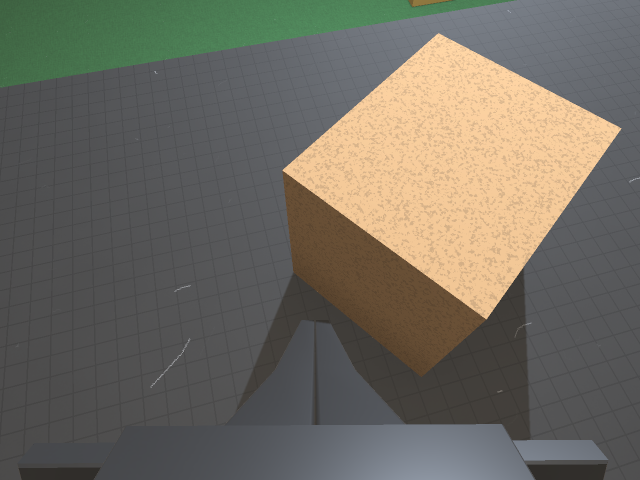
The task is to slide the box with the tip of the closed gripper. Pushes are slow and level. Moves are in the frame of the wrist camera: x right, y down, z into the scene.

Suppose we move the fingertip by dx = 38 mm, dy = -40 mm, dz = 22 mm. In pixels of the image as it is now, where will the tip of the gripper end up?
[415, 213]

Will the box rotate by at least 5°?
No.
